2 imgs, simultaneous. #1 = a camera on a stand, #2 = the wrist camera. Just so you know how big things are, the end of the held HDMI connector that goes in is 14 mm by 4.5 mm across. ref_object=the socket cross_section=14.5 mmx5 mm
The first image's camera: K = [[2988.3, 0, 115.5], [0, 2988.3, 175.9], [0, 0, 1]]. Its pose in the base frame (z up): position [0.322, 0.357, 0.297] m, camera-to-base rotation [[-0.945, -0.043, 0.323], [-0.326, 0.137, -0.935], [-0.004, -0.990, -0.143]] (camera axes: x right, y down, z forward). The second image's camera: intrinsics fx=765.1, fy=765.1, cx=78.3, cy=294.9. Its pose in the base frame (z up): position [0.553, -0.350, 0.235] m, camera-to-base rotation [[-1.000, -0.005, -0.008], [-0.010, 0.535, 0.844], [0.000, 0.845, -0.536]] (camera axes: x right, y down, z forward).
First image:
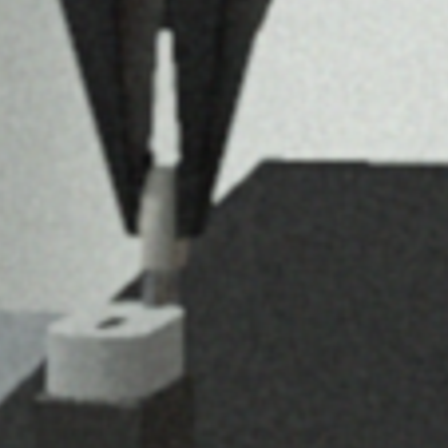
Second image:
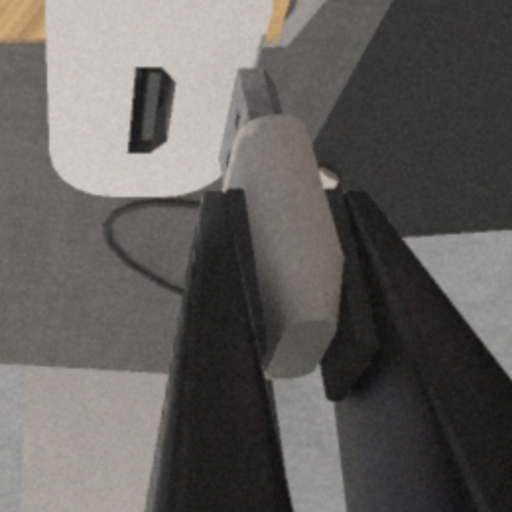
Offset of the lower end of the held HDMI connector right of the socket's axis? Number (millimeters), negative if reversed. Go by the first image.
11
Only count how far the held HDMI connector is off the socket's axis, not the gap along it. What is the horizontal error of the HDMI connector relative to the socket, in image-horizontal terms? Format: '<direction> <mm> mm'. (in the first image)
right 11 mm
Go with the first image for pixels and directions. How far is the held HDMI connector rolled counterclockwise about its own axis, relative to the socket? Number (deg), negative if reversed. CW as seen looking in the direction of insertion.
1
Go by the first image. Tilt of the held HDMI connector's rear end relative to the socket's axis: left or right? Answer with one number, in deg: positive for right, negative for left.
2
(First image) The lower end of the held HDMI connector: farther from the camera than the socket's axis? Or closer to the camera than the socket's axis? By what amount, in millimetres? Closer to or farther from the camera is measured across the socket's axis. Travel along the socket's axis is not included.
0 mm
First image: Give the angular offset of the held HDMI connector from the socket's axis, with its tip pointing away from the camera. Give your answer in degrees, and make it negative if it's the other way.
-1
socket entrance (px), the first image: (112, 322)
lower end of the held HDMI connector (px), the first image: (161, 304)
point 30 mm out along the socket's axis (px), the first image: (112, 193)
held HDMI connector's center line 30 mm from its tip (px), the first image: (166, 175)
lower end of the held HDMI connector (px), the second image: (246, 114)
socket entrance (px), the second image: (151, 112)
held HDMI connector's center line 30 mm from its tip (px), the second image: (296, 333)
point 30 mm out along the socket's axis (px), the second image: (166, 320)
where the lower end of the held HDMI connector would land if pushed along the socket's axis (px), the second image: (242, 89)
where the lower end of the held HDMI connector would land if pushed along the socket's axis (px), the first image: (161, 322)
